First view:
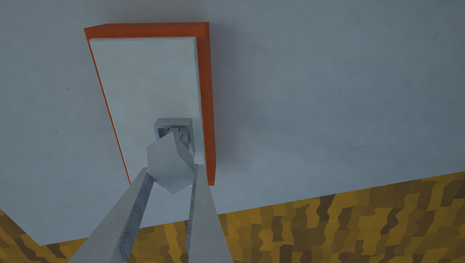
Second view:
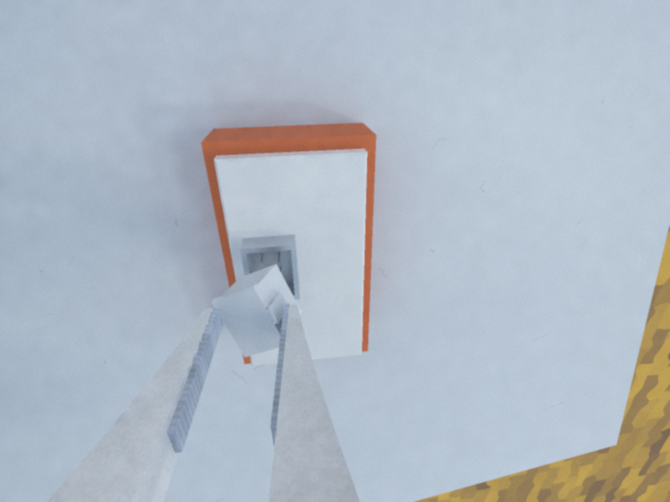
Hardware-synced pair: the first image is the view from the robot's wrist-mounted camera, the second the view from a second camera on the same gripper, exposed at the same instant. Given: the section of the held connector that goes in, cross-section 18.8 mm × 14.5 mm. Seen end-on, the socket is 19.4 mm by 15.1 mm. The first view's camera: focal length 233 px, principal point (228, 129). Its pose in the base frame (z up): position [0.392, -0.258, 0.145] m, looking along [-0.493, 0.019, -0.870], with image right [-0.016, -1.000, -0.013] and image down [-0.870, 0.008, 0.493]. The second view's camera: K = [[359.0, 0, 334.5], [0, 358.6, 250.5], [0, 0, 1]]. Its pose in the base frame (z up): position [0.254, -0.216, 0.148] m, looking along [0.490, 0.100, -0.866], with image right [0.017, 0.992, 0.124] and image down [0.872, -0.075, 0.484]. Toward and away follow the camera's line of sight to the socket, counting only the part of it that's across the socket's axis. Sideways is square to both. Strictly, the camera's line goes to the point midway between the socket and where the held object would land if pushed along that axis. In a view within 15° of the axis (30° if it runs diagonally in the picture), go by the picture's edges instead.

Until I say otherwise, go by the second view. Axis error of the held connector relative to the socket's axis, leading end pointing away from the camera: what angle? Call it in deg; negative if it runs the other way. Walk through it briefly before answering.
Leading end at (271, 294)
10 mm back along its center line: (259, 309)
If it were straight, that would be at (270, 313)
The difference has a component of 2.2 px towards the camera
At about 2.54 px/mm, that's 2.2 / 2.54 = 0.9 mm
Its tail end leans asin(0.9 / 10) = 5° that way, so its leading end points away from the camera
Answer: 5
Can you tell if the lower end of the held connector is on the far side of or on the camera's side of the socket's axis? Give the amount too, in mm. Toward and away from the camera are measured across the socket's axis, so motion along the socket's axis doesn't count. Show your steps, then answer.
The second view: leading end at (271, 294), socket at (271, 275)
The first view: leading end at (170, 149), socket at (174, 143)
Let g be the gap along the axis, d the offset away from the second view's camera, and s the offset to the right in the second view
s ≈ 0.2 mm
In the second view it looks 6.4 mm out along the axis: 0.54 g + 0.84 d = 6.4
In the first view it looks 3.6 mm out along the axis: 0.58 g - 0.78 d + 0.23 s = 3.6
Solving: g = 8.8 mm, d = 2.0 mm
Answer: Far side, 2.0 mm
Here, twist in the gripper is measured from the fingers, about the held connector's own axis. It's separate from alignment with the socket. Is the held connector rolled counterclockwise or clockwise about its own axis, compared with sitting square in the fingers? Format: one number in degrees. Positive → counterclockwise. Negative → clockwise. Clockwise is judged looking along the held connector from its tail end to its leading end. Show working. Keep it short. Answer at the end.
Across its leading end, its midline runs from (258, 270) to (283, 317)
Square in the fingers, that would run from (268, 268) to (273, 318)
So it's rolled about 24° counterclockwise
Answer: 24
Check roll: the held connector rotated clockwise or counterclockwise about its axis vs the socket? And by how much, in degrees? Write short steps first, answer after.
Across its leading end, its midline runs from (258, 270) to (283, 317)
Matched to the socket, that would run from (269, 269) to (273, 318)
So it's rolled about 24° counterclockwise
Answer: Counterclockwise, 24°
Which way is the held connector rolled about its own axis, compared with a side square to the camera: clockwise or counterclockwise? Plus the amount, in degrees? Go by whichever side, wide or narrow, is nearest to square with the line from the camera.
Clockwise, 29°
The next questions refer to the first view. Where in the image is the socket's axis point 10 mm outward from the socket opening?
(170, 154)
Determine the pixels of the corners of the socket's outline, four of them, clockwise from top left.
(157, 128), (186, 128), (189, 158), (163, 158)
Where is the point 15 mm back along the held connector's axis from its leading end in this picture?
(174, 170)
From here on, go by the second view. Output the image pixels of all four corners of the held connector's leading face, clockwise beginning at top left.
(240, 277), (276, 263), (302, 311), (266, 323)
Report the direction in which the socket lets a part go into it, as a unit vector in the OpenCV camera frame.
[-0.12, -0.48, 0.87]
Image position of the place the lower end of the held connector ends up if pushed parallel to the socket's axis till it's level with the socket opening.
(272, 280)
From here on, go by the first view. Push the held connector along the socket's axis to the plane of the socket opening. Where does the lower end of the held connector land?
(173, 140)
